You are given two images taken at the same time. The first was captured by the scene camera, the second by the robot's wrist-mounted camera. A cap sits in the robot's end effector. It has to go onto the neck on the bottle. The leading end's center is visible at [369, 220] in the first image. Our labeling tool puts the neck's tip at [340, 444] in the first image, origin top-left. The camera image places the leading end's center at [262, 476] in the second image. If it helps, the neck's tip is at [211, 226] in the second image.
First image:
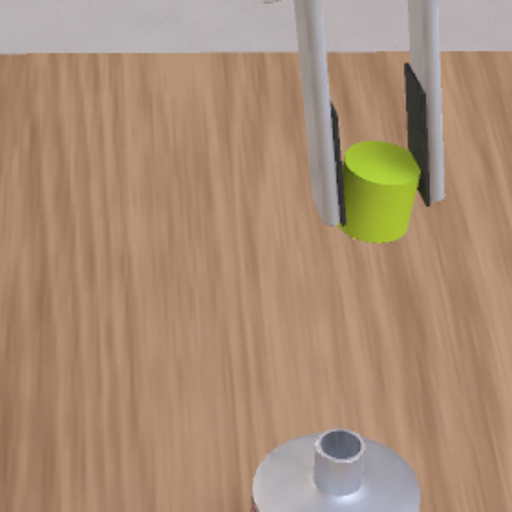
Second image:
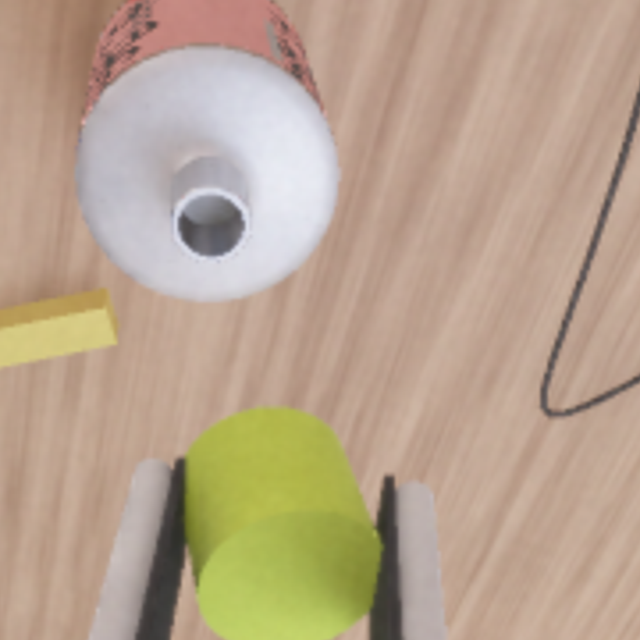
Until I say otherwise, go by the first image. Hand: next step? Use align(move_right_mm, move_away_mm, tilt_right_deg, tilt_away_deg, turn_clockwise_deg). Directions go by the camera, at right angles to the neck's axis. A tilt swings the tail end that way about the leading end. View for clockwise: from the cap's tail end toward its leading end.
align(-2.3, -5.5, -6, -2, 0)

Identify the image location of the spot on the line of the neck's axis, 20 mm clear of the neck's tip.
[345, 397]

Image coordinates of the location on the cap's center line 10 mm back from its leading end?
[376, 192]

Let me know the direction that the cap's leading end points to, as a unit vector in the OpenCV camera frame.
[-0.13, 0.74, 0.66]

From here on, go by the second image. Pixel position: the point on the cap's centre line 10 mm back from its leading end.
[277, 527]

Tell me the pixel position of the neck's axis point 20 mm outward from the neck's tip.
[214, 275]

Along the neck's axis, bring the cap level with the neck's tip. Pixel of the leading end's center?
[233, 204]

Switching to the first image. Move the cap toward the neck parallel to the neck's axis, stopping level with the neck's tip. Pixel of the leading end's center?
[349, 433]
